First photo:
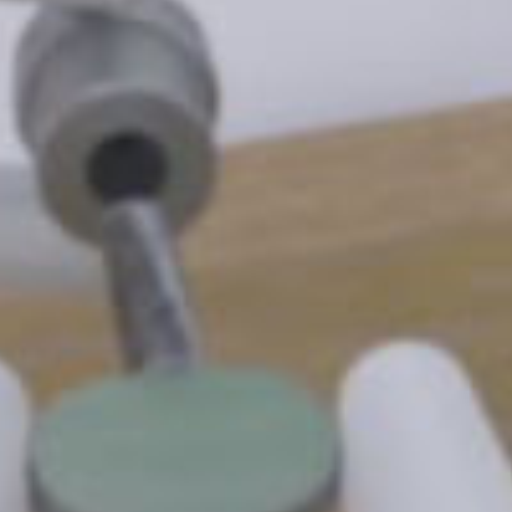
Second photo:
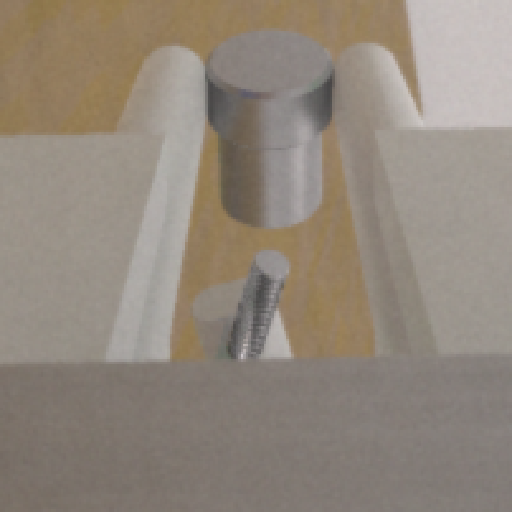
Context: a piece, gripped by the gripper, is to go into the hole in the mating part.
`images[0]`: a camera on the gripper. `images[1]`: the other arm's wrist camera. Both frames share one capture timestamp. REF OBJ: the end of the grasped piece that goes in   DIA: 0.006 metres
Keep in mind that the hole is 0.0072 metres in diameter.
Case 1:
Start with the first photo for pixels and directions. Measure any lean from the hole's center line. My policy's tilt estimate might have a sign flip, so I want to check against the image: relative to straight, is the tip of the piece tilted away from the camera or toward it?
The tip is tilted toward the camera.
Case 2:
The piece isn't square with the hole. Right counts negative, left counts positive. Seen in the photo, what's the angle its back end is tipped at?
-2°
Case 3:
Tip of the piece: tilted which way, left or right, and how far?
2° to the left
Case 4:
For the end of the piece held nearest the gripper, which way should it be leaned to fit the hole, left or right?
left
